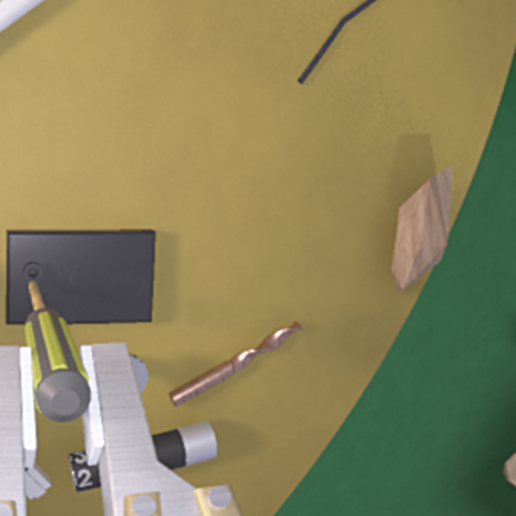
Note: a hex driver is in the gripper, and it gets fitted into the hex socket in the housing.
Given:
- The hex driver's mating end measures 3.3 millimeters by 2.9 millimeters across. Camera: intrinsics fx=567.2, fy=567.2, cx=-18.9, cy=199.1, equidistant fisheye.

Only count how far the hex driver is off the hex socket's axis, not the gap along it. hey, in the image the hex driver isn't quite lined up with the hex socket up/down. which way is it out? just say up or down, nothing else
down
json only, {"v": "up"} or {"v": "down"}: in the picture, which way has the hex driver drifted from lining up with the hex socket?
{"v": "down"}
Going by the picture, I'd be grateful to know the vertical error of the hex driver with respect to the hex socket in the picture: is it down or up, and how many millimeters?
Down, 4.3 mm
